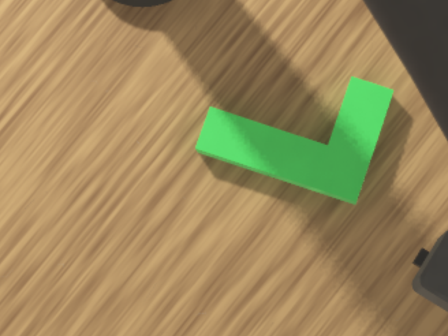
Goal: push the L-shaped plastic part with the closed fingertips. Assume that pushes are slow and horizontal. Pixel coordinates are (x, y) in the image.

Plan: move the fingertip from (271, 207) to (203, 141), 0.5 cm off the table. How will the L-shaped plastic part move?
It slides, and turns clockwise by about 10° (seen from above).
